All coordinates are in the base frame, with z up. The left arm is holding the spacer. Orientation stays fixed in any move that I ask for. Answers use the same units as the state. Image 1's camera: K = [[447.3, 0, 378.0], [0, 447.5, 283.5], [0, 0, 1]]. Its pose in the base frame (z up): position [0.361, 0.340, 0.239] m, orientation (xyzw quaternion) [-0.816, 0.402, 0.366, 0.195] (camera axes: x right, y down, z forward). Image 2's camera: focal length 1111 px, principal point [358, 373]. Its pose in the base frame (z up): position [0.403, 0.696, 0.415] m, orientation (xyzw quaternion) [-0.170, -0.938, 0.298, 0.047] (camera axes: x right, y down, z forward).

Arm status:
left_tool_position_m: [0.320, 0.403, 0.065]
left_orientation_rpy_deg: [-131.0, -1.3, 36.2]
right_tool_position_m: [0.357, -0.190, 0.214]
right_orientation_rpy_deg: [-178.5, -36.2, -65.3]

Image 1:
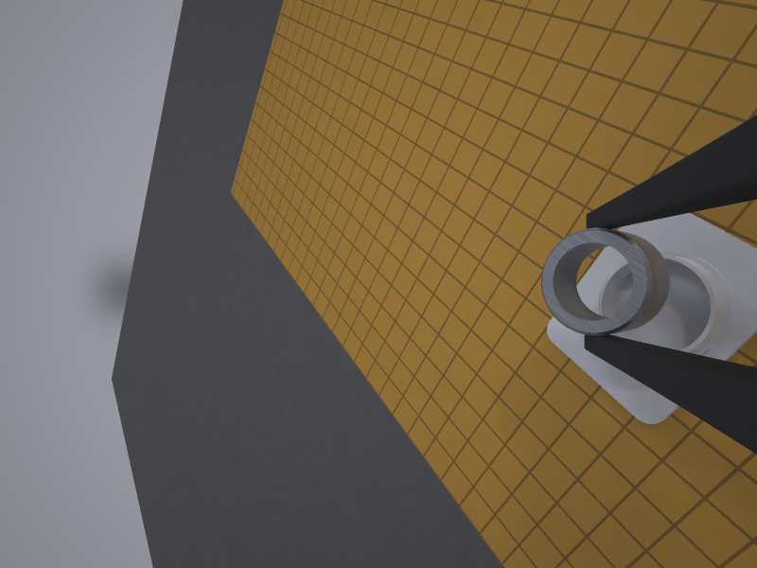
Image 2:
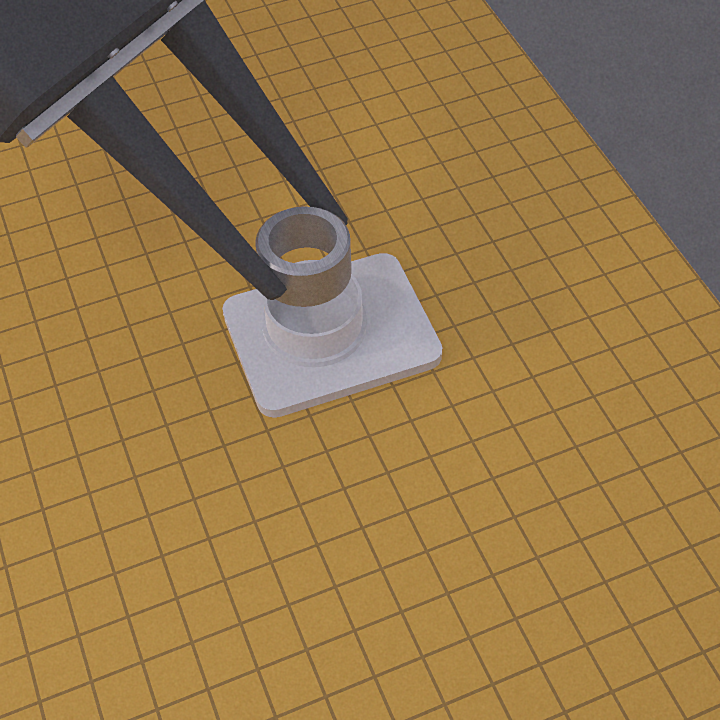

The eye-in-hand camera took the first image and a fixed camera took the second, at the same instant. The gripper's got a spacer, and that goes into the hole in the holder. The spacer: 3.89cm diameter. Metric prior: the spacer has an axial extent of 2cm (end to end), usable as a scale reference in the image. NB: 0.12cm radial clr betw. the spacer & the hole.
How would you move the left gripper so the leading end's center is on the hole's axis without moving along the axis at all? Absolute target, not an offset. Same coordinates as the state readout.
[0.315, 0.394, 0.065]

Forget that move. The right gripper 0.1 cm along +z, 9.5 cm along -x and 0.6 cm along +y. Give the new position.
[0.262, -0.184, 0.215]

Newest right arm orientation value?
[-178.5, -36.2, -65.3]
